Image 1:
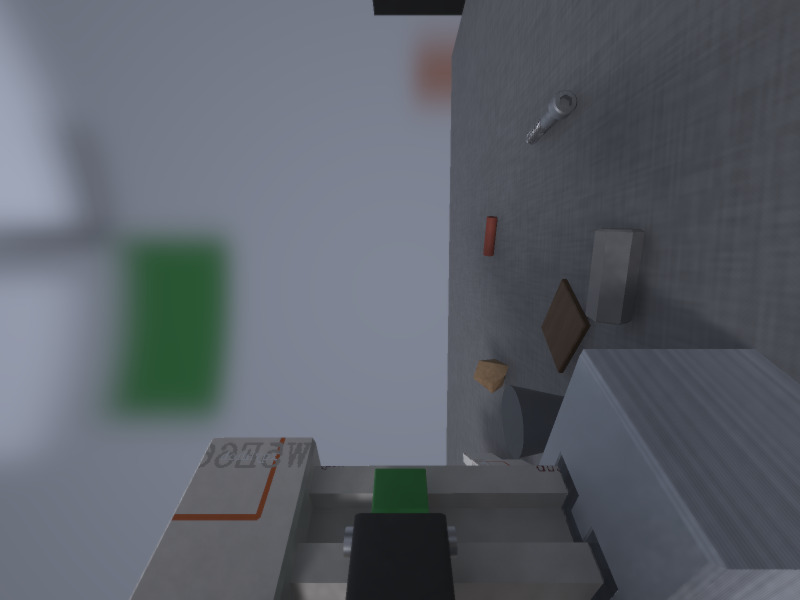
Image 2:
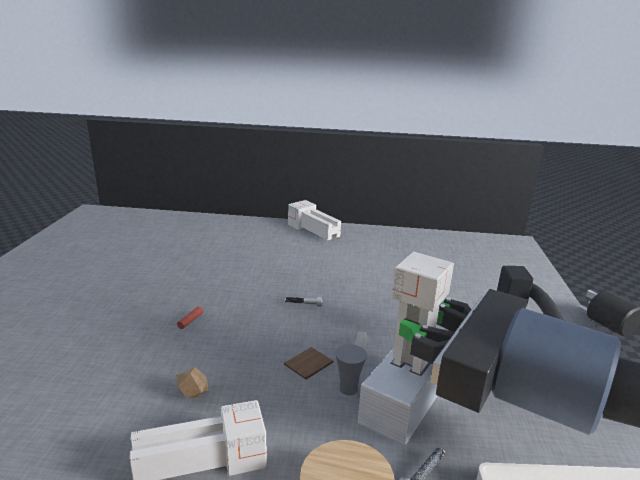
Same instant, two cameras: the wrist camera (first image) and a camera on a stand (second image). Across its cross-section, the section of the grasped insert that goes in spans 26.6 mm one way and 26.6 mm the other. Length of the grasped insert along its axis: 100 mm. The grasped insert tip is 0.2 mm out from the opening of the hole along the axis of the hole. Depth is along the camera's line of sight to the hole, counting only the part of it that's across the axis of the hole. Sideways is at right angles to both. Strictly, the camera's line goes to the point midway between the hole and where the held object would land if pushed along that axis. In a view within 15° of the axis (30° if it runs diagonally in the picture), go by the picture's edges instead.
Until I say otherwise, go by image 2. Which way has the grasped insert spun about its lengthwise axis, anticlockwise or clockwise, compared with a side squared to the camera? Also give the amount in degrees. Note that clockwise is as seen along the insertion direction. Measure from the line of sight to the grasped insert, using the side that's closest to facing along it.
clockwise, 19°
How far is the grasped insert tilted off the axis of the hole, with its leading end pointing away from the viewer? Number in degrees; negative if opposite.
0
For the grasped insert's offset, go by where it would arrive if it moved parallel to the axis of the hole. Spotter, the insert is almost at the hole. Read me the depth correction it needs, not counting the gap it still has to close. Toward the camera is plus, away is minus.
-1 mm
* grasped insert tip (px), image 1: (566, 540)
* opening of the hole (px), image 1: (568, 539)
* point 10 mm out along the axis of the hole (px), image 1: (531, 539)
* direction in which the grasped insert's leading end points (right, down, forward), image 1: [1.00, 0.00, -0.01]
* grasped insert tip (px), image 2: (411, 361)
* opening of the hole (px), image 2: (412, 361)
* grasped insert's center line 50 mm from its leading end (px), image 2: (418, 315)
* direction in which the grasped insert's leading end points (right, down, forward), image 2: [-0.03, 0.91, 0.42]
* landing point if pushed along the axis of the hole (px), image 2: (411, 361)
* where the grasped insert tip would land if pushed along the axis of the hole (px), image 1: (567, 540)
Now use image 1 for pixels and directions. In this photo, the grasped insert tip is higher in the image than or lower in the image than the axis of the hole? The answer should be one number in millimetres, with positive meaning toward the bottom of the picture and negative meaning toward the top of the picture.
0
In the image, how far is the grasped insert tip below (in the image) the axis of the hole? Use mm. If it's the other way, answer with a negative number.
0
